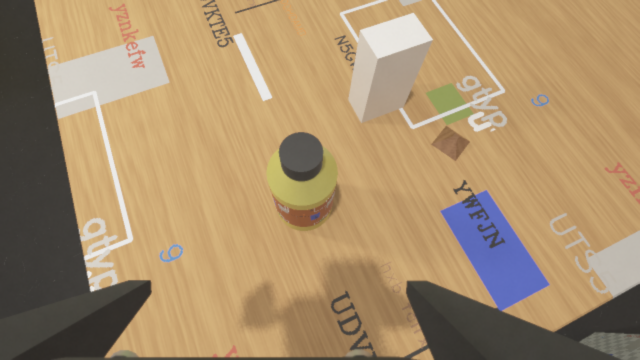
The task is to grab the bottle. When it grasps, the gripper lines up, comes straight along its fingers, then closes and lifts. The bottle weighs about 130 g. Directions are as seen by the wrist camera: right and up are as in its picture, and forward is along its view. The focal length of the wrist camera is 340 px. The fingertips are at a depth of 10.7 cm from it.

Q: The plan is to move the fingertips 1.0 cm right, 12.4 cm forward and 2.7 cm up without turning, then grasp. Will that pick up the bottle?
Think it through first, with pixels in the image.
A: Open fingertips: (257, 189) and (374, 189)
Their height above the table: 8.0 cm
Way in: clear.
The fingers overlap it by 0.5 cm from their tips.
They meet a corner or a slope.
That's too steep for friction to hold.
Answer: No.

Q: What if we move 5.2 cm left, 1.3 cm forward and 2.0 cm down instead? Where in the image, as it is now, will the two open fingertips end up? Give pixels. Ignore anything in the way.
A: (23, 330) and (252, 330)
